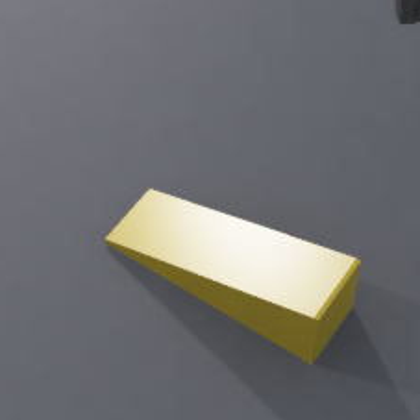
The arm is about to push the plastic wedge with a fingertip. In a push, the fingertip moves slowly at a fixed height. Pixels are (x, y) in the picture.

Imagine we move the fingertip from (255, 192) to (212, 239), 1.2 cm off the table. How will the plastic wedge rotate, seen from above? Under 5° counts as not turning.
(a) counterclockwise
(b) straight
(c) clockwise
a
